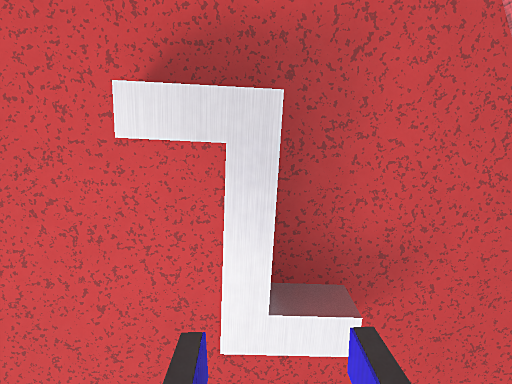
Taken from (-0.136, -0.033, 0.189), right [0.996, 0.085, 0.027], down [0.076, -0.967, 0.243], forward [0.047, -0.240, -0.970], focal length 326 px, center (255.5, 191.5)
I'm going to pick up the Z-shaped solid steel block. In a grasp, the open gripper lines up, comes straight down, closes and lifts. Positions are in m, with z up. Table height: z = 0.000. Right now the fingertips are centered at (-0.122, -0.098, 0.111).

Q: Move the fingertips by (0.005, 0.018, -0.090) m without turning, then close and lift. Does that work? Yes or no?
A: No

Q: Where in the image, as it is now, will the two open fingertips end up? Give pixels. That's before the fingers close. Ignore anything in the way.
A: (238, 204) and (312, 203)

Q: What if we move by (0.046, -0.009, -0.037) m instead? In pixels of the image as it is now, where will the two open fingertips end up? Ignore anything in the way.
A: (331, 312) and (429, 309)
